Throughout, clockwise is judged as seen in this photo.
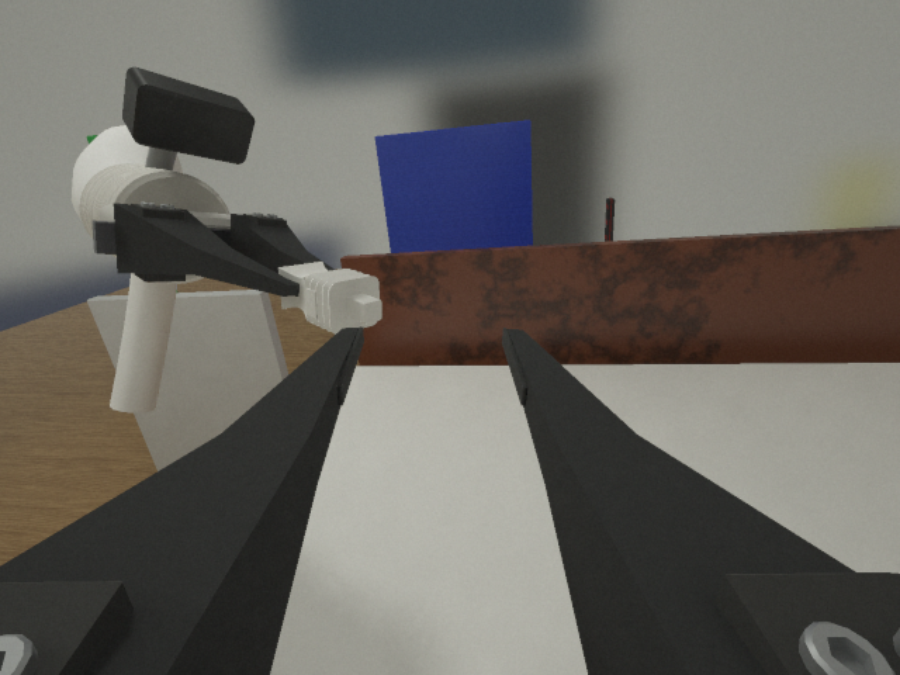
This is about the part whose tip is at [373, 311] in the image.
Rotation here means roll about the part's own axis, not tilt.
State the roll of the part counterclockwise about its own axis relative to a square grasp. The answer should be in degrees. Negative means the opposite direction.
8
